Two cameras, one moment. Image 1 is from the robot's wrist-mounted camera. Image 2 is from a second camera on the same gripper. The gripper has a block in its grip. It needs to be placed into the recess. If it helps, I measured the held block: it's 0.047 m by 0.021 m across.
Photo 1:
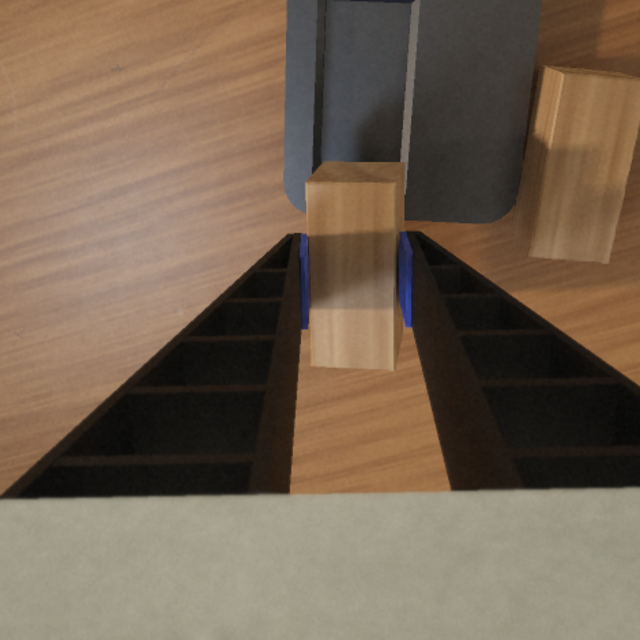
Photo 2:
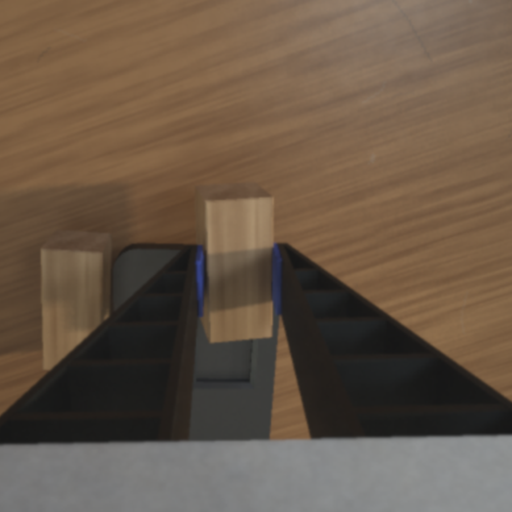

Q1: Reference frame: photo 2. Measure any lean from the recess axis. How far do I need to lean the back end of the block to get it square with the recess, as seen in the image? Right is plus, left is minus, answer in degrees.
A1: -7°
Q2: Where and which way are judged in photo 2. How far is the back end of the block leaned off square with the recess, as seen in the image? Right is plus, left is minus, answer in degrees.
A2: 7°
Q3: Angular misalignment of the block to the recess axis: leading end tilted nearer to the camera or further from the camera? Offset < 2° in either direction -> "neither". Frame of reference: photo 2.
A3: neither
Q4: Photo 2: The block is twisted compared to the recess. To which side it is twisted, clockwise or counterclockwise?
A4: Counterclockwise
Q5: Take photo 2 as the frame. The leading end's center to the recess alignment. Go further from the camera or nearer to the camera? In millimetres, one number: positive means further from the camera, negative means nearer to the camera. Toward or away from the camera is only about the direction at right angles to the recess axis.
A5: +38
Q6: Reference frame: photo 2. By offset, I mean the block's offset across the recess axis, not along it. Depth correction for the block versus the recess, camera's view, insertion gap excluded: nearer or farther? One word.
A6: farther
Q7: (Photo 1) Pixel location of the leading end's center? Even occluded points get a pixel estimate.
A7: (364, 248)
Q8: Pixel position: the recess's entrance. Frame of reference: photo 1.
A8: (363, 97)
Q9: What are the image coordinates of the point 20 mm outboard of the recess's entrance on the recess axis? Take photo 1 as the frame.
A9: (363, 106)
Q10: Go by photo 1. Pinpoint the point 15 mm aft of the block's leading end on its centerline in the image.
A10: (357, 266)
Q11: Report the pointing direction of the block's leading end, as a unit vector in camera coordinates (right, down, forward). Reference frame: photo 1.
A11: [0.17, -0.32, 0.93]
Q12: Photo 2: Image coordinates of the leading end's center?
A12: (225, 249)
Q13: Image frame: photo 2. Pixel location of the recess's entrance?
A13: (225, 331)
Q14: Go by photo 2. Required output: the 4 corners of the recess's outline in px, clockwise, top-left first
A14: (199, 273), (257, 274), (250, 384), (196, 384)
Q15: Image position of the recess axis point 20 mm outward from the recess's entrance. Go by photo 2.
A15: (229, 354)
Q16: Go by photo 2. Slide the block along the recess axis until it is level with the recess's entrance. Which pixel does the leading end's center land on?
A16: (223, 239)
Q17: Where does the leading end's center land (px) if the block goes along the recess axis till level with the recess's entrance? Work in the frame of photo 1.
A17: (365, 234)
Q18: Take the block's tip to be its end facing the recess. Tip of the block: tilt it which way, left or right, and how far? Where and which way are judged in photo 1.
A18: 7° to the left
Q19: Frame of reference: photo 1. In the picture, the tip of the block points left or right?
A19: right
